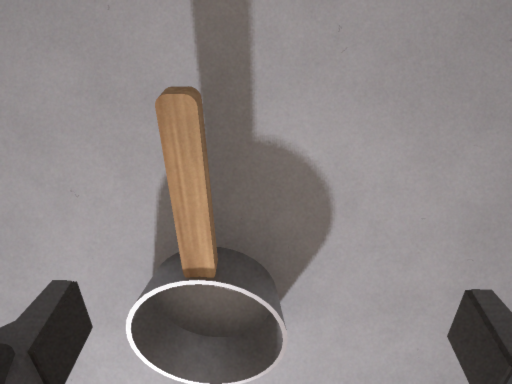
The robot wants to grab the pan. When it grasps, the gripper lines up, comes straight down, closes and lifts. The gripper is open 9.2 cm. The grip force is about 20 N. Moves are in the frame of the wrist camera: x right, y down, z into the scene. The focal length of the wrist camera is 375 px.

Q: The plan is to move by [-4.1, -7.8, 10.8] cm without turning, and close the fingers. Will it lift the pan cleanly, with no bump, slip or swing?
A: No

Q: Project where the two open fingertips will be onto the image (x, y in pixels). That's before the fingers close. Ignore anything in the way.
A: [100, 100] and [271, 101]

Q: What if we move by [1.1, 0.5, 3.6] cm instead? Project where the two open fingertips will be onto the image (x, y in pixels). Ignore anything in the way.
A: [162, 286] and [430, 292]

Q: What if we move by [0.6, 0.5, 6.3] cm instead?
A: [168, 272] and [388, 276]

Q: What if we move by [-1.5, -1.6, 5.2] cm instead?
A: [108, 224] and [345, 228]

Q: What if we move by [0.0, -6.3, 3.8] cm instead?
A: [134, 94] and [397, 95]

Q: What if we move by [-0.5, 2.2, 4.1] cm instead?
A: [122, 329] and [378, 336]
